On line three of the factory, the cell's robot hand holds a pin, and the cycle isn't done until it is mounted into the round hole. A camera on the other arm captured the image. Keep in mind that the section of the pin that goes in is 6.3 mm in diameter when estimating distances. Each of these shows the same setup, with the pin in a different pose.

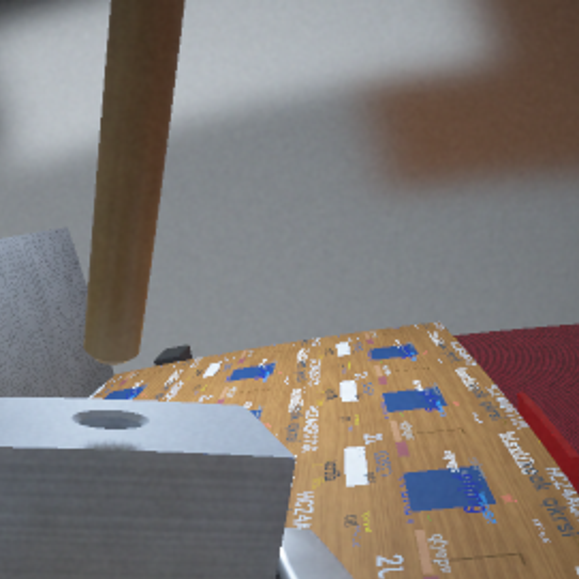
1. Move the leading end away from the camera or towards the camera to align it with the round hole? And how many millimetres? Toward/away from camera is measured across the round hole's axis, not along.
towards, 2 mm
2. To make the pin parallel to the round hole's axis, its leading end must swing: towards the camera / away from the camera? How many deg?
towards, 23.8 degrees
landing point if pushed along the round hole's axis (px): (108, 414)
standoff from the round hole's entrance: 7 mm

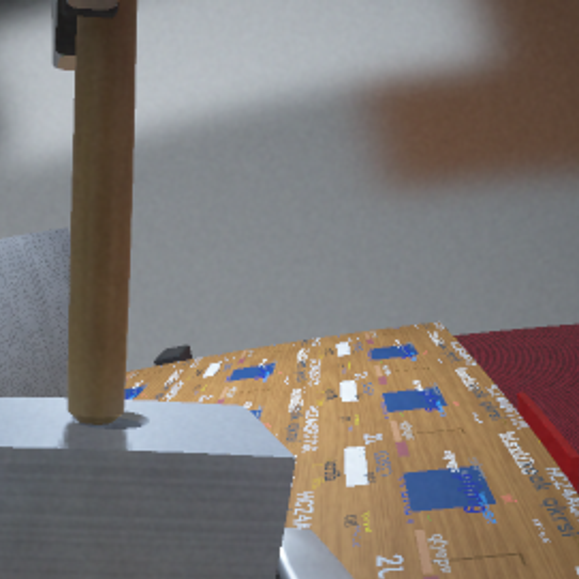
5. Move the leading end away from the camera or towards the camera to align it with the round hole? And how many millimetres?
away, 1 mm
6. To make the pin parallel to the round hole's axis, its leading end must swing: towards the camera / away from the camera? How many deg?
0.0 degrees
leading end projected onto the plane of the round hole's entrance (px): (95, 421)
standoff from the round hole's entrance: 0 mm

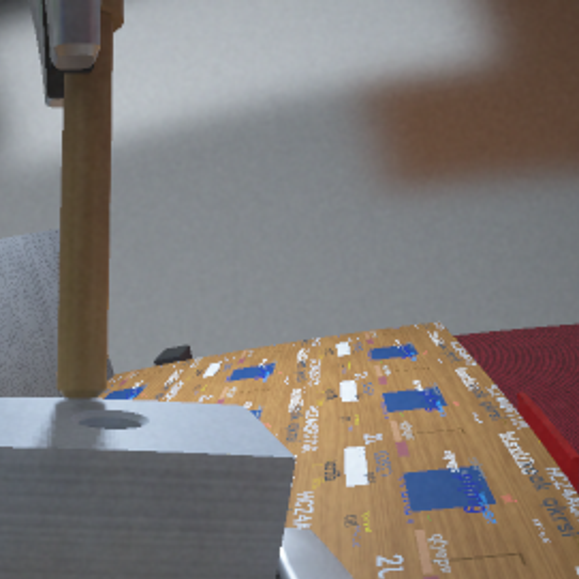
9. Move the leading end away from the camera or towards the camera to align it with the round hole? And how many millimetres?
towards, 9 mm
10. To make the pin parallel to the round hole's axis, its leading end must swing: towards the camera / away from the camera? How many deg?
away, 8.0 degrees
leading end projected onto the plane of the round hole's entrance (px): (81, 400)
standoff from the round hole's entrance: 0 mm

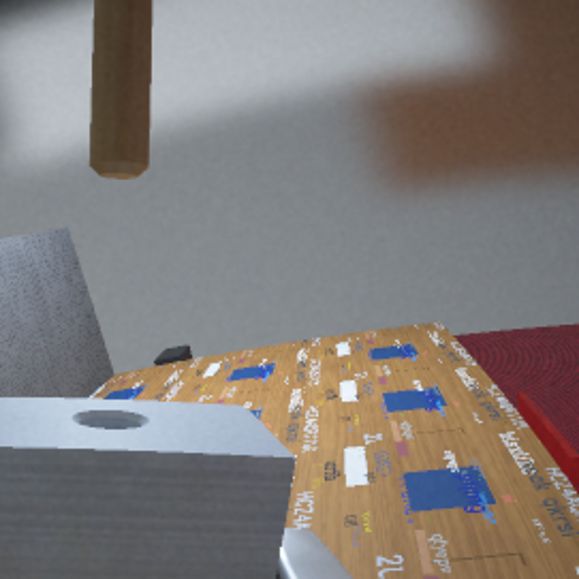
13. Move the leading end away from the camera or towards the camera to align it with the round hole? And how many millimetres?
0 mm
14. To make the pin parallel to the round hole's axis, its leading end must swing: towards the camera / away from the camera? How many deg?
0.0 degrees
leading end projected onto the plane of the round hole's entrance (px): (110, 418)
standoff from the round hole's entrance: 27 mm

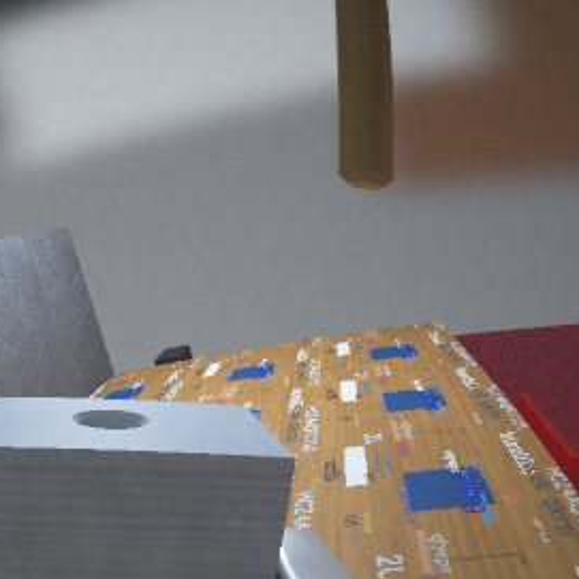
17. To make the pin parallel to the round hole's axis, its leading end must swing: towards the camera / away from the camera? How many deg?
away, 1.8 degrees
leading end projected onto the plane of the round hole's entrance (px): (341, 436)
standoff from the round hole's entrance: 29 mm

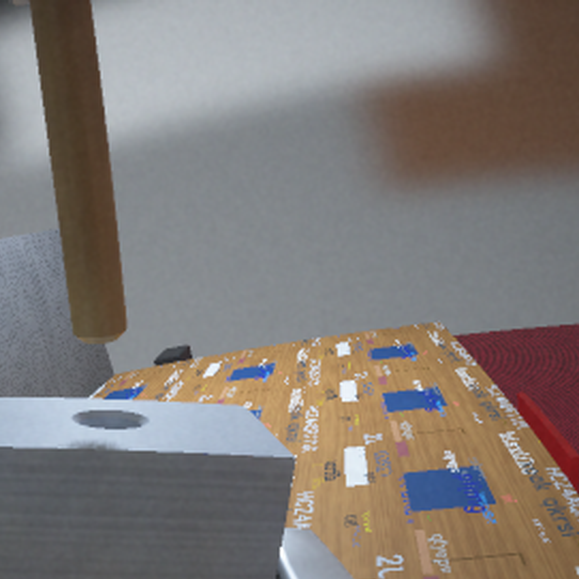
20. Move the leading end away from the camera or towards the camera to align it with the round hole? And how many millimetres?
towards, 4 mm
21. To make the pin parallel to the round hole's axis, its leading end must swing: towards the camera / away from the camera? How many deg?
towards, 10.2 degrees
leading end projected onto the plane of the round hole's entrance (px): (98, 410)
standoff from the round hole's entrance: 9 mm

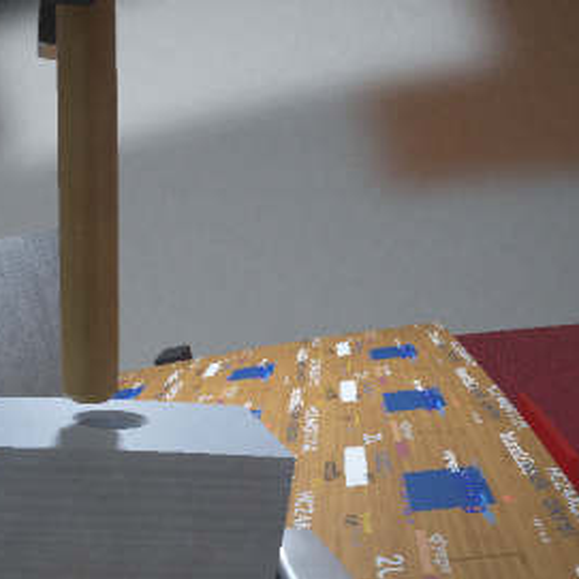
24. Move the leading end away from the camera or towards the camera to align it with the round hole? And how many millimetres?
0 mm
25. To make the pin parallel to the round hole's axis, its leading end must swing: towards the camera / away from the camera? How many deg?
towards, 0.2 degrees
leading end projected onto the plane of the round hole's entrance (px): (90, 418)
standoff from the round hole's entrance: 2 mm

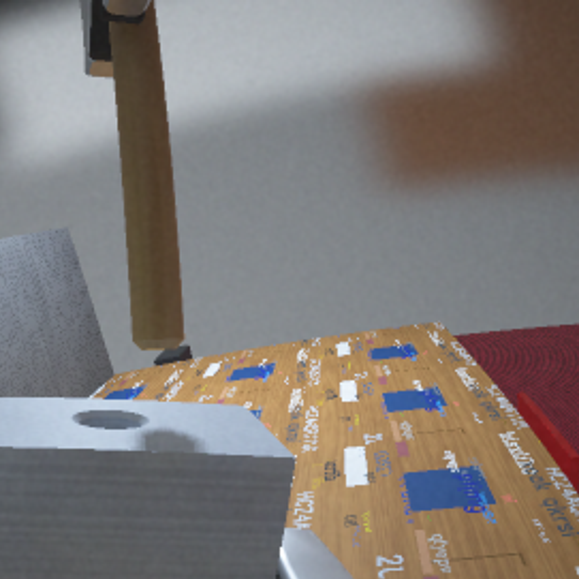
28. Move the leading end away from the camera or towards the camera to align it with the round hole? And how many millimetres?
towards, 7 mm
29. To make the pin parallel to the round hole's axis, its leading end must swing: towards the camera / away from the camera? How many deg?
away, 9.1 degrees
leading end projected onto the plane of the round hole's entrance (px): (155, 407)
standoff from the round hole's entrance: 7 mm
